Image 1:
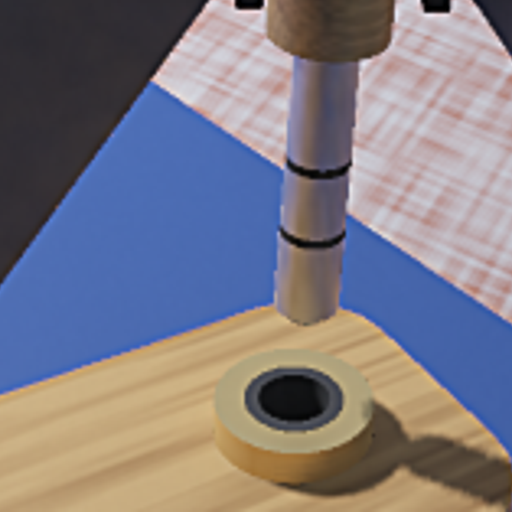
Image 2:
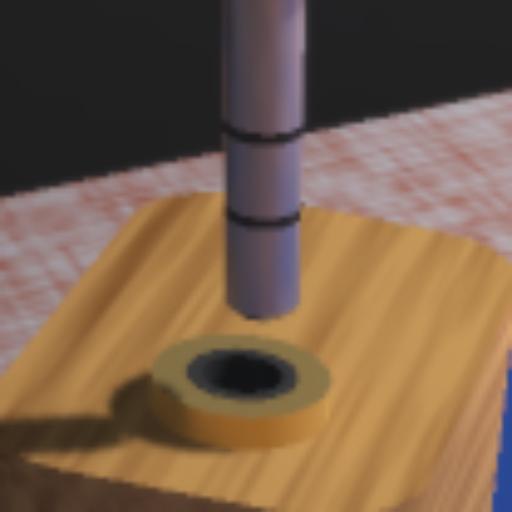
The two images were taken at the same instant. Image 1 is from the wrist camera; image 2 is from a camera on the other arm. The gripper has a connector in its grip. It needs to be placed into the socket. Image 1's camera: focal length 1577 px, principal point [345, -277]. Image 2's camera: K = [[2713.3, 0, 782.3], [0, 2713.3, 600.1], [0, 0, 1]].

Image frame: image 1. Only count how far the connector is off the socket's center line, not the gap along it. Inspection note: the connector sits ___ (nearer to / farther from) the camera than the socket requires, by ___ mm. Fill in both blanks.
Farther from, 2.8 mm
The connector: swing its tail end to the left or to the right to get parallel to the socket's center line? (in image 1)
left
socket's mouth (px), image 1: [294, 398]
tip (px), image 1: [305, 311]
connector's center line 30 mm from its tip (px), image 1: [328, 32]
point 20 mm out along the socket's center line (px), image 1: [301, 213]
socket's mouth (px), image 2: [242, 374]
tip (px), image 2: [262, 309]
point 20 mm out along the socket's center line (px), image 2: [255, 164]
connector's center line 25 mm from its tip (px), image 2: [264, 32]
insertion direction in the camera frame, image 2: [-0.16, 0.84, 0.52]
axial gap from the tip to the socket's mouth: 7.7 mm
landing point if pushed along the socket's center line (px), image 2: [257, 389]
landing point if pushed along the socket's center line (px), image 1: [302, 380]
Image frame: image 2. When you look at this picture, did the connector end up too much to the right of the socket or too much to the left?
right
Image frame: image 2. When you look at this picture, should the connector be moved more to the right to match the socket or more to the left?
left
